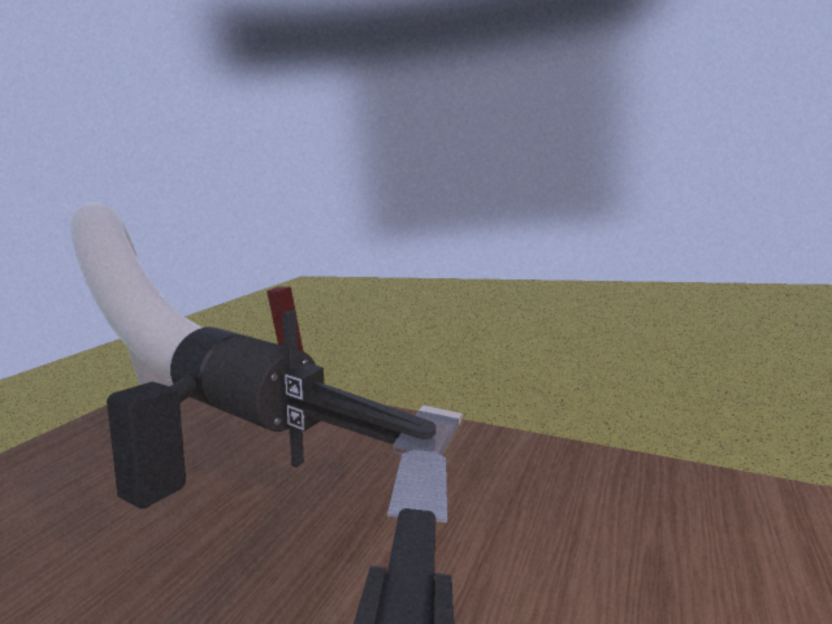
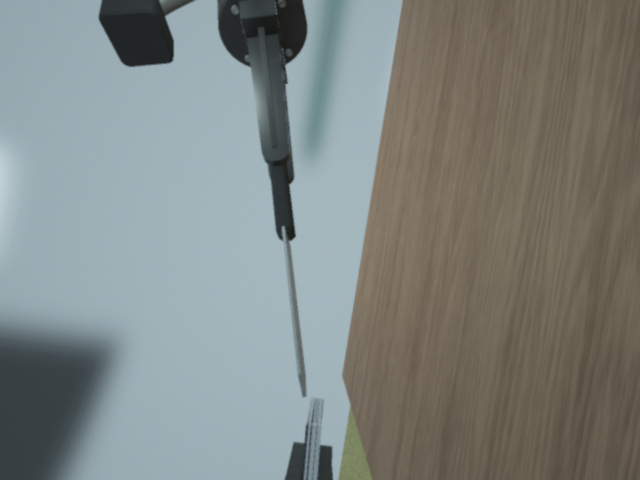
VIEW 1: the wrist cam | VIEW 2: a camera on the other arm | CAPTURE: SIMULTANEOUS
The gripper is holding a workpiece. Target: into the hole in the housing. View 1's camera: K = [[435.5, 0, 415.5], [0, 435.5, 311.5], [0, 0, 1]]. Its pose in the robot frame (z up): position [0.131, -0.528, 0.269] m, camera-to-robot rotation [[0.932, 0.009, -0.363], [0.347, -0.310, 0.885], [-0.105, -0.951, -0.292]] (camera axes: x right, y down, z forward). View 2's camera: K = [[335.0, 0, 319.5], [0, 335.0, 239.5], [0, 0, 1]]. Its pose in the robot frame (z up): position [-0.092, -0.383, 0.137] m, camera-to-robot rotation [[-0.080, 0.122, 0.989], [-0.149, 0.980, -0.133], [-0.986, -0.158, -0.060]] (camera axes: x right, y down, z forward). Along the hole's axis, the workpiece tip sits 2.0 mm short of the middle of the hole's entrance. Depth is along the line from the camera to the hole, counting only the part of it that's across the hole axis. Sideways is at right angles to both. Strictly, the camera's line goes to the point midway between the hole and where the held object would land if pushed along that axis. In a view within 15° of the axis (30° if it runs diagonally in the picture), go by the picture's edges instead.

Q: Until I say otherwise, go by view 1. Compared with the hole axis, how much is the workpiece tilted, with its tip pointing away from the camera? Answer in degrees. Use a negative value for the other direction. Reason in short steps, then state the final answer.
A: Tip at (424, 451)
50 mm back along its center line: (419, 492)
If it were straight, that would be at (387, 511)
The difference has a component of 28.9 px towards the camera
At about 1.72 px/mm, that's 28.9 / 1.72 = 16.8 mm
Its back end leans asin(16.8 / 50) = 20° that way, so its tip points away from the camera
Final answer: 20
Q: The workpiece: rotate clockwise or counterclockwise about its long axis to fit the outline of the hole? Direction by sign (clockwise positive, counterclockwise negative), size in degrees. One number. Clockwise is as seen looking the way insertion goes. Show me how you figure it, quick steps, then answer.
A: Across its tip, its midline runs from (414, 450) to (434, 452)
Matched to the hole, that would run from (414, 450) to (434, 452)
So it's rolled about 0°
Final answer: 0
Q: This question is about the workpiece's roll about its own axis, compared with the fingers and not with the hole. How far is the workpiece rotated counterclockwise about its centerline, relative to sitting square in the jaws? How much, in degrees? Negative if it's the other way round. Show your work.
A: Across its tip, its midline runs from (414, 450) to (434, 452)
Square in the fingers, that would run from (414, 450) to (434, 452)
So it's rolled about 0°
Final answer: 0
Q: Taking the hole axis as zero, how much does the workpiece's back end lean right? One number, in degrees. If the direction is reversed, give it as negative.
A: 9
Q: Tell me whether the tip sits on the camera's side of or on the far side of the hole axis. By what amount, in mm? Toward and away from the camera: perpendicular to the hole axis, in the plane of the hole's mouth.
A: 7.3 mm to the camera's side
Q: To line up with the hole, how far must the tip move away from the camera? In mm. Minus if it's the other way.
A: 7.3
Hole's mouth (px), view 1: (414, 454)
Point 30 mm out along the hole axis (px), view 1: (393, 487)
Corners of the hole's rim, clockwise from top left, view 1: (395, 448), (435, 458), (435, 461), (395, 451)
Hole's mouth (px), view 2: (315, 409)
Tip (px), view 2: (304, 397)
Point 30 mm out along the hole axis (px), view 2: (322, 329)
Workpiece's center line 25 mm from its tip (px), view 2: (297, 333)
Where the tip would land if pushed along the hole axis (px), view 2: (304, 402)
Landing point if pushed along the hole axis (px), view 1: (425, 449)
